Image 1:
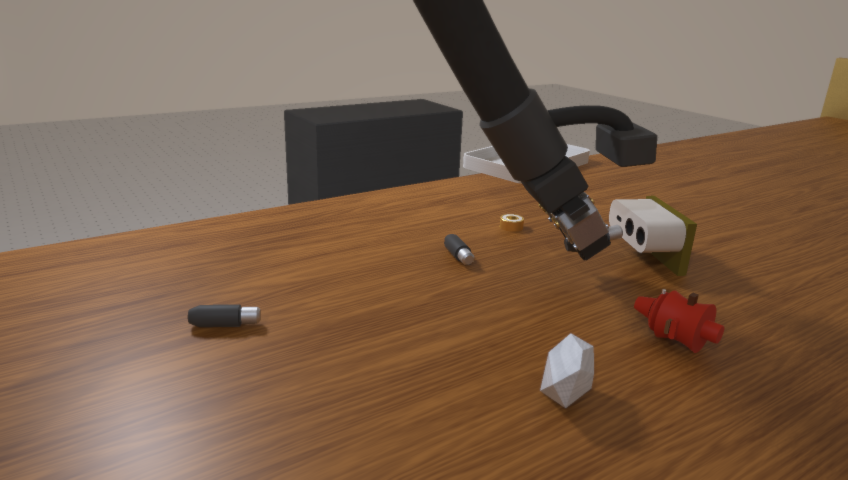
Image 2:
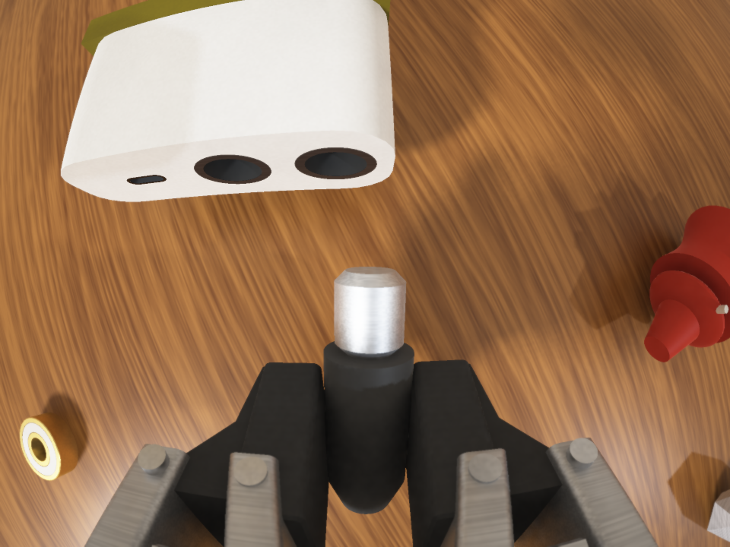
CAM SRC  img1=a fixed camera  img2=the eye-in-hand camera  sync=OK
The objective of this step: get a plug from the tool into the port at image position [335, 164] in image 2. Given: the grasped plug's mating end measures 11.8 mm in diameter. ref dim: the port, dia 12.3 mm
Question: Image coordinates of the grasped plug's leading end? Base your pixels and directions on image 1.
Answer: (621, 230)

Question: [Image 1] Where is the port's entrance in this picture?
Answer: (640, 236)

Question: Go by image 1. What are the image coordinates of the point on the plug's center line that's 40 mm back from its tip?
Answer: (575, 242)

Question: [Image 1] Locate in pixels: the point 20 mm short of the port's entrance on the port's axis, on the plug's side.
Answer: (618, 236)

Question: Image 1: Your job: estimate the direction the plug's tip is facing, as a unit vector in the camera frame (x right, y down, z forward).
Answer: [0.97, -0.26, 0.02]

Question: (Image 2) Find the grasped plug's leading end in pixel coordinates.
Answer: (370, 270)

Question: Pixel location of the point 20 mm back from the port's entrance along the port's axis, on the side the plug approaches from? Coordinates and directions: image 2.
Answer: (335, 265)

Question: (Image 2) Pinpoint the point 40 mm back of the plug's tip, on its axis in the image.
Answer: (366, 468)

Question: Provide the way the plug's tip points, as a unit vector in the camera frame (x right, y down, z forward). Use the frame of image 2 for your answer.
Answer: [0.02, -0.99, -0.16]

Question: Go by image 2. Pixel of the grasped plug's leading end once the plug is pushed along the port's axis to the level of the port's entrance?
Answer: (368, 146)

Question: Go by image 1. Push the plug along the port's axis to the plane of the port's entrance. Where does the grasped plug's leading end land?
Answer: (645, 230)

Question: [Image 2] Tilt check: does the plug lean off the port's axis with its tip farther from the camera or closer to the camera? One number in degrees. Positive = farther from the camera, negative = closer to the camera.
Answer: -16

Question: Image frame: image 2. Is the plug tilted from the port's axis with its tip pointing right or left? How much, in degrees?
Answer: Right, 1°

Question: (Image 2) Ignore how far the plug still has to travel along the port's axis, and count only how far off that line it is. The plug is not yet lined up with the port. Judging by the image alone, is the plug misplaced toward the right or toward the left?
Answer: Toward the right

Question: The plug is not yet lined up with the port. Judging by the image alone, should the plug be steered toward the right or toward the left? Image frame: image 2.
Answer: Toward the left

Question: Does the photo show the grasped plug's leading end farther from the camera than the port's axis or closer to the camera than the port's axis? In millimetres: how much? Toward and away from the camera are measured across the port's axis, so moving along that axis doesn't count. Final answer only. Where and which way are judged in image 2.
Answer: Closer, 8.1 mm

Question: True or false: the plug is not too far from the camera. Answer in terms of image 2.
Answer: True
